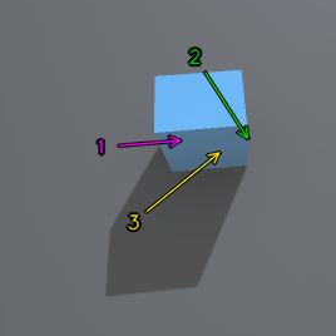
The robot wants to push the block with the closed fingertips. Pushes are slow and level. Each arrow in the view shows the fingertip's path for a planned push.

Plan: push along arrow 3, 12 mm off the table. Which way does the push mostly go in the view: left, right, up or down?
right

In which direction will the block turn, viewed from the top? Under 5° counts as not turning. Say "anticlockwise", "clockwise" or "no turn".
anticlockwise
